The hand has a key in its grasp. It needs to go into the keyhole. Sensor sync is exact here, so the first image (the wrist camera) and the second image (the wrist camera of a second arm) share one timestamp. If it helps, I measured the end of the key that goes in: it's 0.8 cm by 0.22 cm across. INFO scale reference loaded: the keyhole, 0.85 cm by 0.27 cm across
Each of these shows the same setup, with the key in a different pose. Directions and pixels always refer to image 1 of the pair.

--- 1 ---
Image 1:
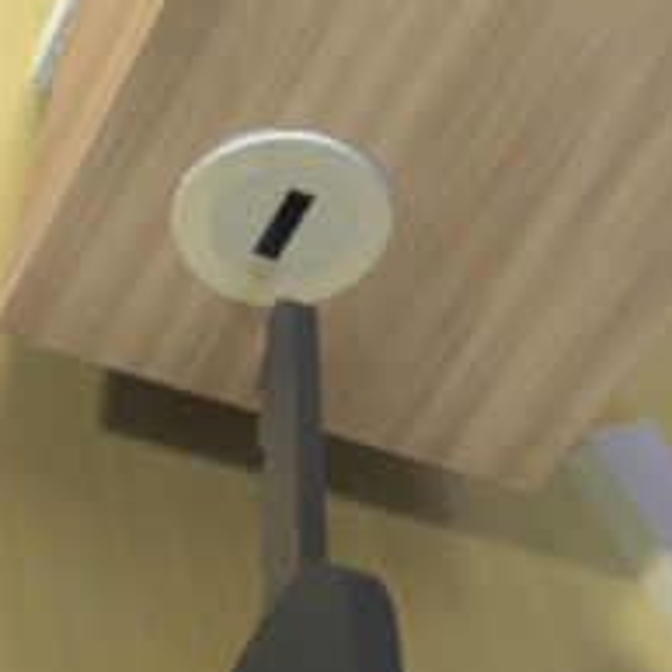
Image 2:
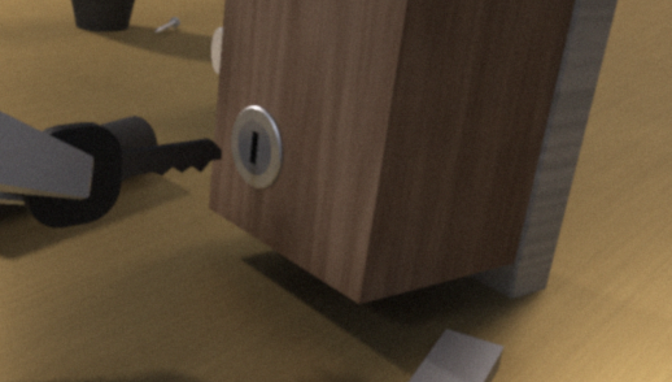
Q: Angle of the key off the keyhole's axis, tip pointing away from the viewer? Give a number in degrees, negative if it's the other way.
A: -0.1
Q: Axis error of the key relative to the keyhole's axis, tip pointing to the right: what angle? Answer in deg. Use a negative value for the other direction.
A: -0.2
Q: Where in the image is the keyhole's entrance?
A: (283, 224)
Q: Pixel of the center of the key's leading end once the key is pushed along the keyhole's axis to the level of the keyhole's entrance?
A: (283, 225)

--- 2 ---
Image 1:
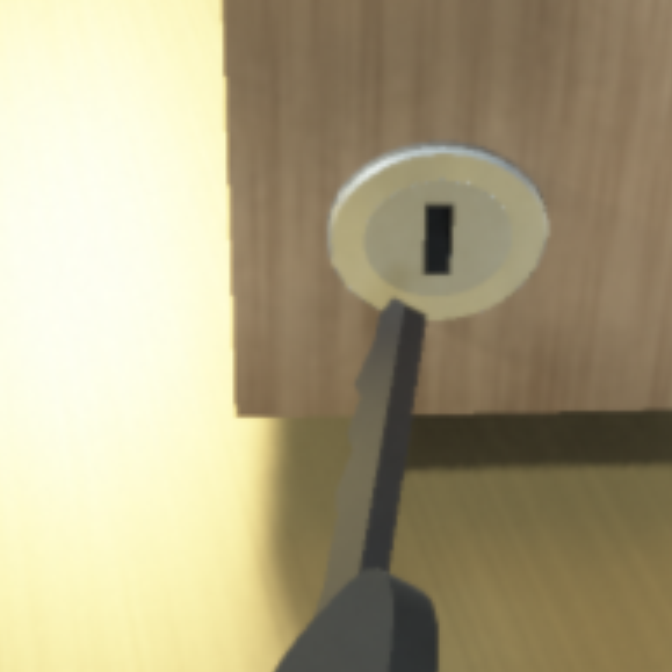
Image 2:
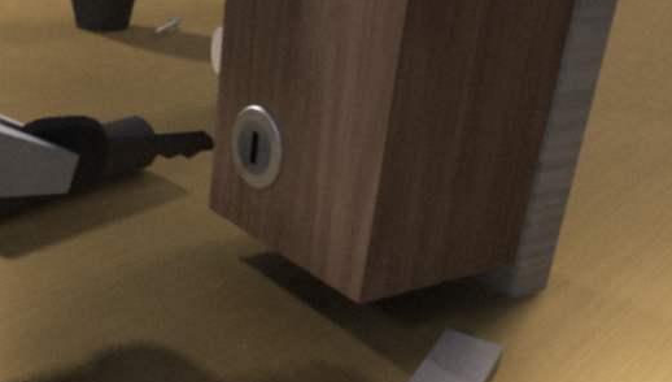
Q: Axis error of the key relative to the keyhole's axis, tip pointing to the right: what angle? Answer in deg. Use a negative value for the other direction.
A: 10.0
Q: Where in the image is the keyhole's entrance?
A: (438, 239)
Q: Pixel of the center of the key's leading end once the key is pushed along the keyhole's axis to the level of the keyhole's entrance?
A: (392, 232)

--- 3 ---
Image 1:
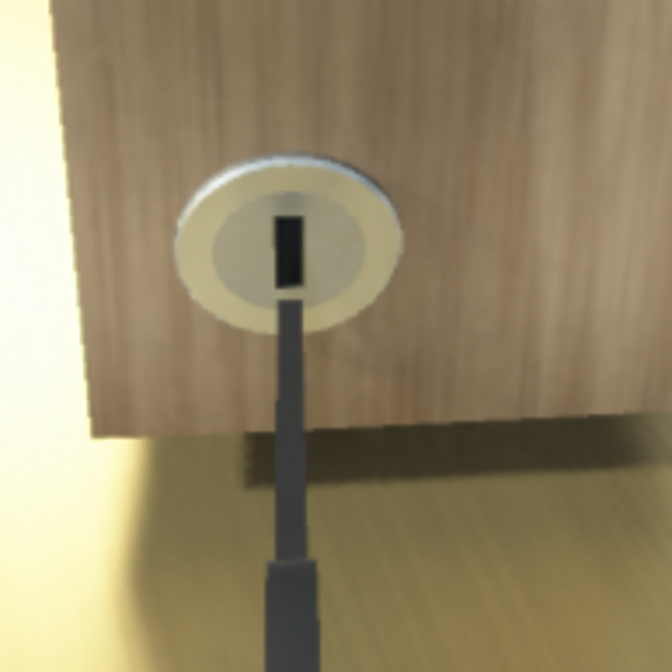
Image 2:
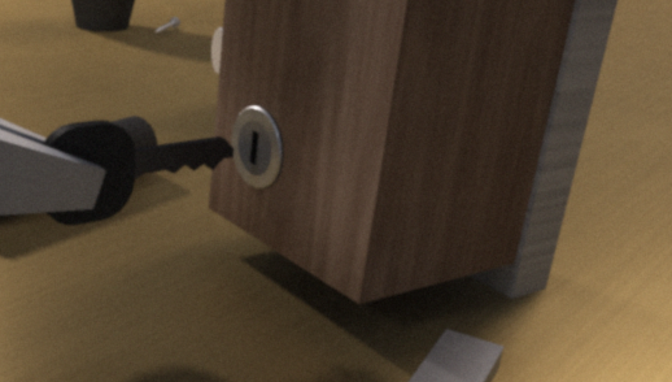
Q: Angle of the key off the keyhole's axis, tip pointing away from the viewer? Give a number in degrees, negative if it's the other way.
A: 0.0
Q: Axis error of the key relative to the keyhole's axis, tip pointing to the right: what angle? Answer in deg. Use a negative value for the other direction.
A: 0.0
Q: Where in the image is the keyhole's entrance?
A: (289, 252)
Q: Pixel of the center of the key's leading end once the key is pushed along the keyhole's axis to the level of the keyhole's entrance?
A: (289, 252)

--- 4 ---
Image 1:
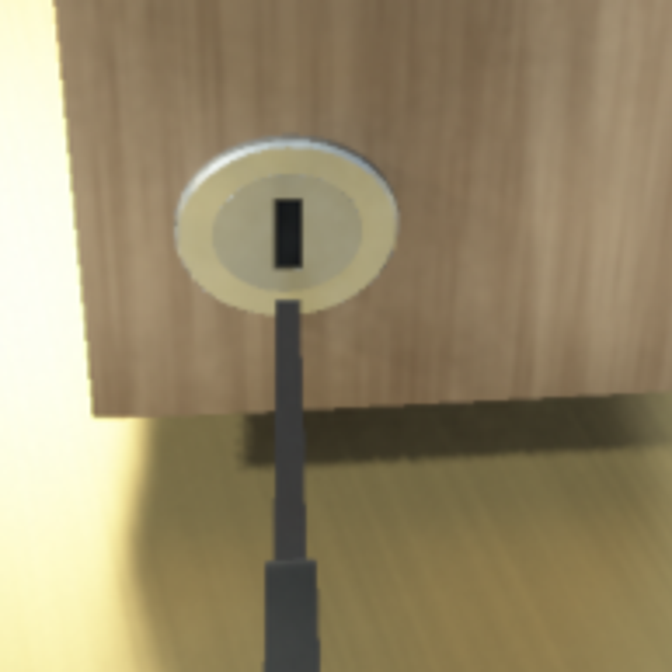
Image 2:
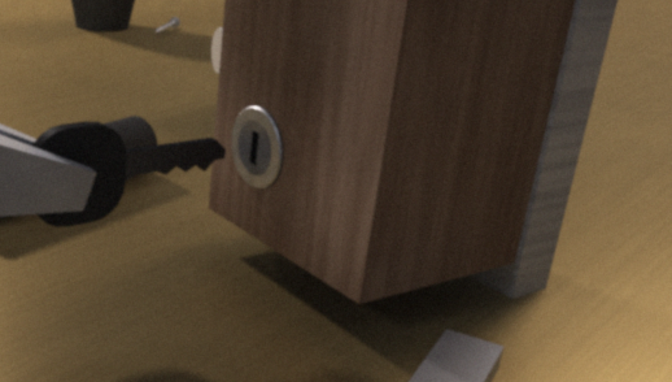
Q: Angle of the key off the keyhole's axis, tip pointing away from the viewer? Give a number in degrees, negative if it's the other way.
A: 0.0
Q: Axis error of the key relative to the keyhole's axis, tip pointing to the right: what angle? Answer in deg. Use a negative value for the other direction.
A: -0.1
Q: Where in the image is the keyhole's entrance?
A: (287, 234)
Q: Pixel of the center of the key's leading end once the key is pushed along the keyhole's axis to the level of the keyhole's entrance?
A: (286, 234)
